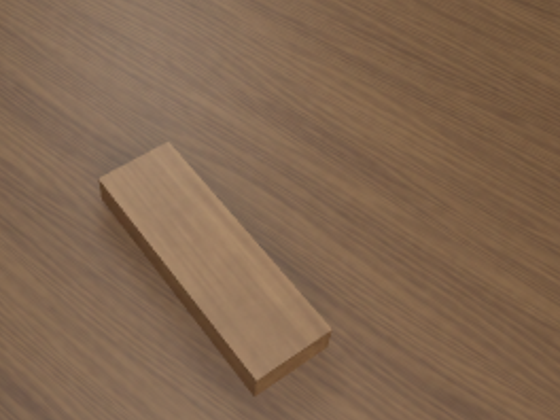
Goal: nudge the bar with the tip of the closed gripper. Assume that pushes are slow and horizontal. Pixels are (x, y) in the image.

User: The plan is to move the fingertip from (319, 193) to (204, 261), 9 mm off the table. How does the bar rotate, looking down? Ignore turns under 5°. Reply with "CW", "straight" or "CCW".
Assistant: straight
